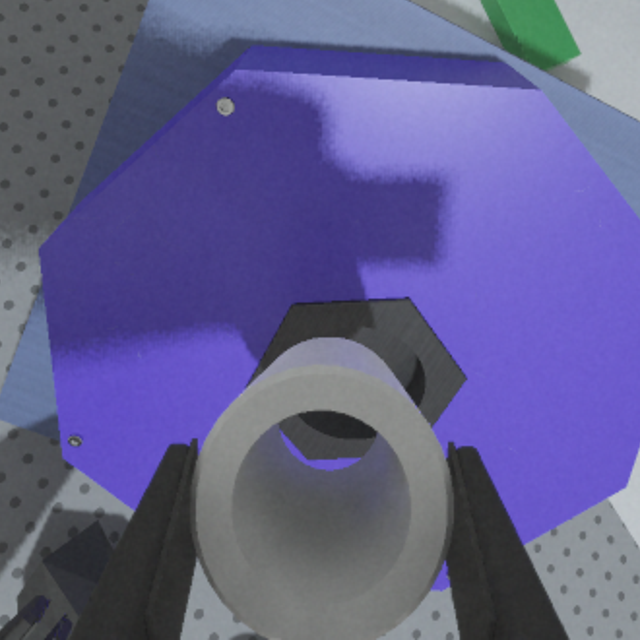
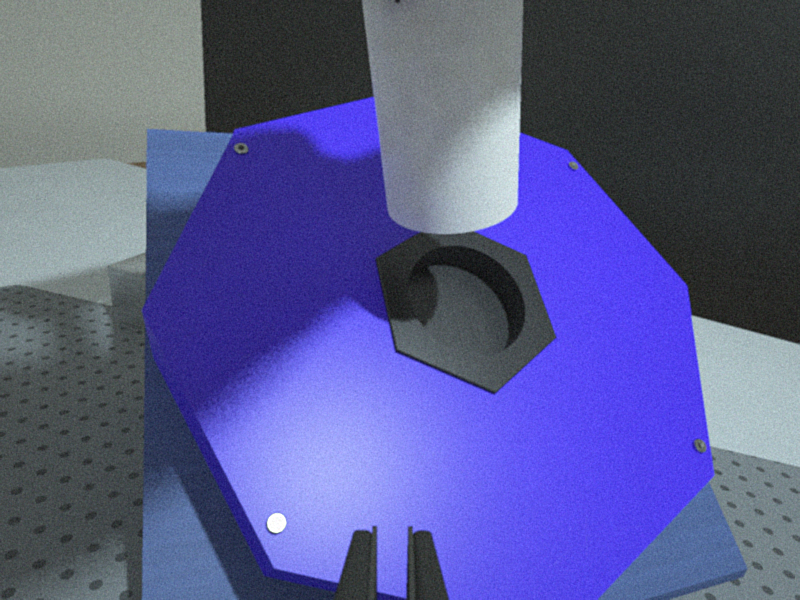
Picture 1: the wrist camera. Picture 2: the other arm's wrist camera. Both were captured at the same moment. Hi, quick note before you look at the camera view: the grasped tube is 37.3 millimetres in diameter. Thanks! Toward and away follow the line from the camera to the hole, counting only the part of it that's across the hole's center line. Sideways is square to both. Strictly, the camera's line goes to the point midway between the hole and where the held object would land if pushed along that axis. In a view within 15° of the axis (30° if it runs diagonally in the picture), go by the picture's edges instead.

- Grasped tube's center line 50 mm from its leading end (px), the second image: [442, 9]
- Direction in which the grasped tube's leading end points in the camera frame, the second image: [0.10, 0.81, 0.57]

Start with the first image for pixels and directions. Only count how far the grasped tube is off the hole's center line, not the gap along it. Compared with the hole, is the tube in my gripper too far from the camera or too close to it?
It's too close to the camera.
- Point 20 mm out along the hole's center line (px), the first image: [358, 435]
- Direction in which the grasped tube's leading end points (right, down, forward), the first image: [0.02, 0.19, 0.98]
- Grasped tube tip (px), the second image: [451, 202]

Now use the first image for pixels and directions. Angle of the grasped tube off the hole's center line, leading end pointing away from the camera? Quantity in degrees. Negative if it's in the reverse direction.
33
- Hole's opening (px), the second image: [468, 297]
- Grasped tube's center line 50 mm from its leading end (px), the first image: [324, 470]
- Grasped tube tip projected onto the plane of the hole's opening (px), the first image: [329, 332]
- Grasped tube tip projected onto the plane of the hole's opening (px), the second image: [416, 264]
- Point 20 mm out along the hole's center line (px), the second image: [493, 266]
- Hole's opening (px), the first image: [355, 385]
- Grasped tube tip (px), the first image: [329, 415]

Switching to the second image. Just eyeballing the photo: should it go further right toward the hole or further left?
It should go further right.
